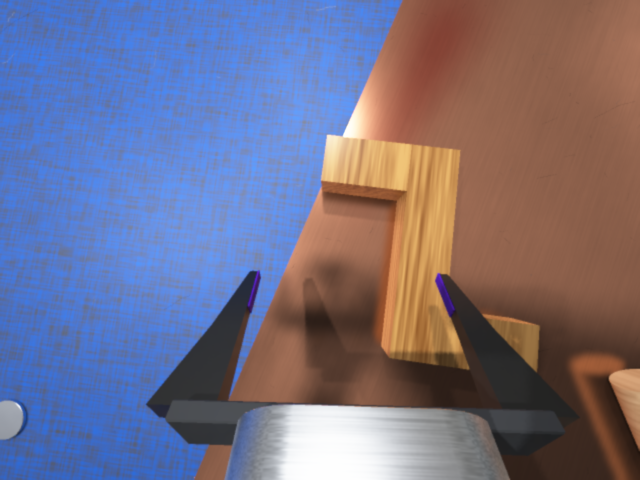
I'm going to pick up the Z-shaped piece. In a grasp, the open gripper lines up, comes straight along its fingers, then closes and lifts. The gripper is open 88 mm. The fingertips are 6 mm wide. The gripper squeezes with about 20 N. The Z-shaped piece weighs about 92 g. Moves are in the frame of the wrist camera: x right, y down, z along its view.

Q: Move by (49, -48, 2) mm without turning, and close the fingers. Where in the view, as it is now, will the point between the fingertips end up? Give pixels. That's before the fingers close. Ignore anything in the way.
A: (442, 179)

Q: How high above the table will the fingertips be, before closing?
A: 46 mm

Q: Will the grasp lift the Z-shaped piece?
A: No

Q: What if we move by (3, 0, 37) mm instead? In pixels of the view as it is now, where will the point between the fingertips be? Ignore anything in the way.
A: (346, 267)

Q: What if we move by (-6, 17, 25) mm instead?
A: (333, 297)
